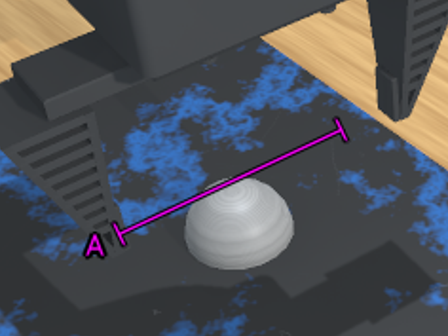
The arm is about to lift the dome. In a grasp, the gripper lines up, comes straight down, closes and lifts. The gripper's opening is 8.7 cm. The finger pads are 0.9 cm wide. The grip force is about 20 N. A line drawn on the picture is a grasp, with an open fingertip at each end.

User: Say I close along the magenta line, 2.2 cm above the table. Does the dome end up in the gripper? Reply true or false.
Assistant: false
